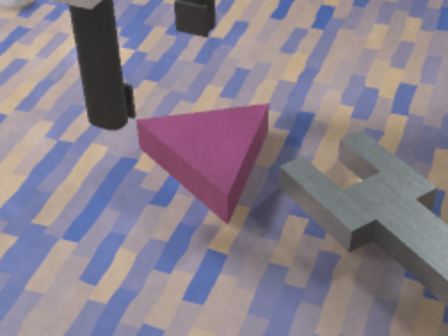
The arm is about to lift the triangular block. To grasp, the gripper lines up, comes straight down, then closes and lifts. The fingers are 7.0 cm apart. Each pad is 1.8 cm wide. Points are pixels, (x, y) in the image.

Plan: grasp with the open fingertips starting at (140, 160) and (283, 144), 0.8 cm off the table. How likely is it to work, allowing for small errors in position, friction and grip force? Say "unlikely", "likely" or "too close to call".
too close to call
